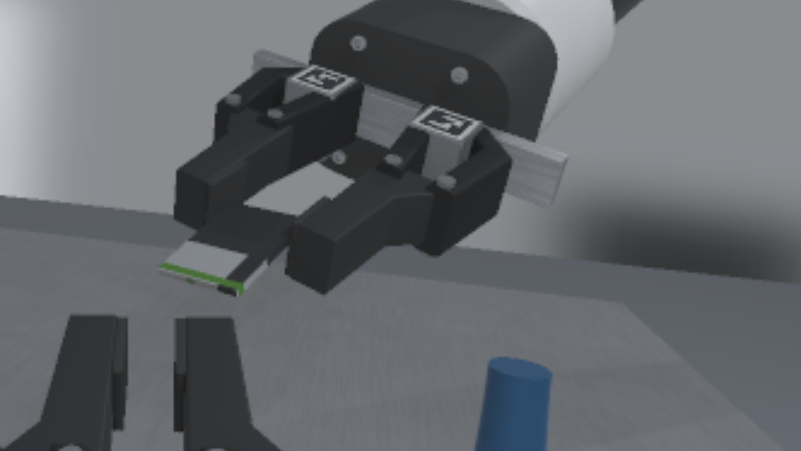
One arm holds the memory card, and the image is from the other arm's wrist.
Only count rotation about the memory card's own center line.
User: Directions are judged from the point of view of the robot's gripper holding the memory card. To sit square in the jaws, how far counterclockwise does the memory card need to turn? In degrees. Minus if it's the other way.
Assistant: 14
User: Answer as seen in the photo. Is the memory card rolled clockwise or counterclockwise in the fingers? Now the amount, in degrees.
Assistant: counterclockwise, 14°
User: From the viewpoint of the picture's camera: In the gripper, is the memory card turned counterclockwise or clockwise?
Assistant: counterclockwise
